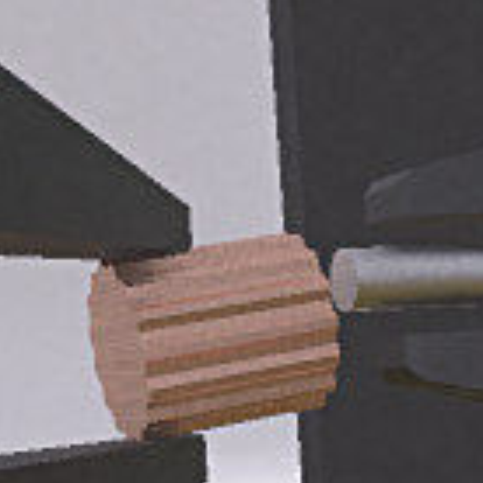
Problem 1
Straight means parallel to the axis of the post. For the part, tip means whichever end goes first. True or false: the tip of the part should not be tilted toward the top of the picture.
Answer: True
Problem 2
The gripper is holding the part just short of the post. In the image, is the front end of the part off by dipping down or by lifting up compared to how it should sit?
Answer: up
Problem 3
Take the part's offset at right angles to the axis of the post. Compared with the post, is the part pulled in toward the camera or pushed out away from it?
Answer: Pushed out
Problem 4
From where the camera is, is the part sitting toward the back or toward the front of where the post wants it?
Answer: back
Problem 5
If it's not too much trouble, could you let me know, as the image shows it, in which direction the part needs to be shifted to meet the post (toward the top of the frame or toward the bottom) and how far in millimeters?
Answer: Toward the top of the frame, 4 mm
